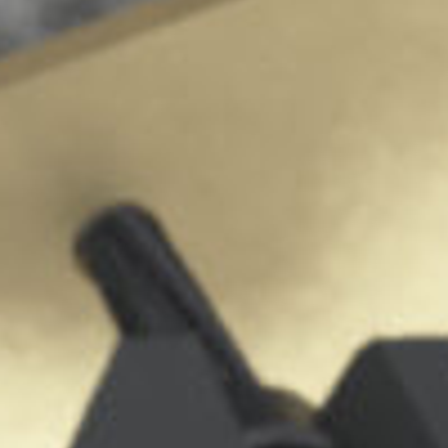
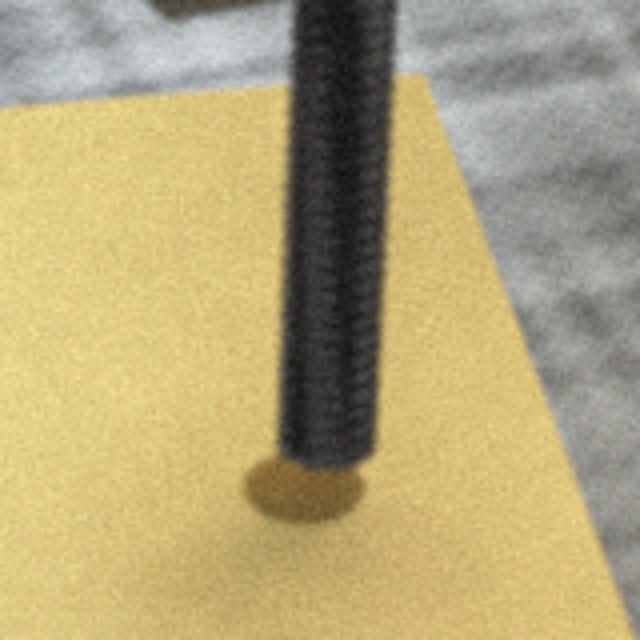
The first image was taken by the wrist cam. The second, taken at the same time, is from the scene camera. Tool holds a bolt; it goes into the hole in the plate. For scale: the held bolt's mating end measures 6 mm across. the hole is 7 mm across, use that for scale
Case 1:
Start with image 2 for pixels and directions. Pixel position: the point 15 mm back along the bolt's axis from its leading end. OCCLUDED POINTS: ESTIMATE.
x=336, y=210

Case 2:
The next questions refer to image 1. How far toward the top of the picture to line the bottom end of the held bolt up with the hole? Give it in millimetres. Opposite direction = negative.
-1.1

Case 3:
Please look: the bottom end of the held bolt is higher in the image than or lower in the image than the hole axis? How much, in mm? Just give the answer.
1.1 mm higher

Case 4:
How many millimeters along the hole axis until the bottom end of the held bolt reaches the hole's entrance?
2.5 mm

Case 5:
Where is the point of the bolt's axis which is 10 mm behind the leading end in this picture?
x=149, y=293

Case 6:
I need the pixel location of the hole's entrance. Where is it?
x=118, y=245

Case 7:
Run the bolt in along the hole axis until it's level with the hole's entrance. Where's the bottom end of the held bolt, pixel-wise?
x=112, y=232

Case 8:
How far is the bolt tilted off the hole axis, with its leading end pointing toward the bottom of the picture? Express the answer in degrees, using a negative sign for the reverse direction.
0

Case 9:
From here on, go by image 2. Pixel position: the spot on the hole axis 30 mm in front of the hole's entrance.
x=311, y=28

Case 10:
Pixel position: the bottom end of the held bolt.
x=325, y=447

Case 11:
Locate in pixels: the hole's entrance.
x=303, y=487

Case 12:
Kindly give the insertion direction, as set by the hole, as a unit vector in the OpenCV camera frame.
[-0.02, 0.83, 0.56]

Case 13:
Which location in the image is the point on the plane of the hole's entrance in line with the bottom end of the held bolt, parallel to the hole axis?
x=325, y=483

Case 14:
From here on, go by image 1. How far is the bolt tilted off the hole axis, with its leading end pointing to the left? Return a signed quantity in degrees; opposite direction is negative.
-5

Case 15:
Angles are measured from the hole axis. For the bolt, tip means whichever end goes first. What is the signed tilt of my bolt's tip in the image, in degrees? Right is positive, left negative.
5°

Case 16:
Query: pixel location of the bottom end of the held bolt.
x=121, y=243

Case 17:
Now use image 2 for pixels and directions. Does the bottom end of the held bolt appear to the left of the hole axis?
no
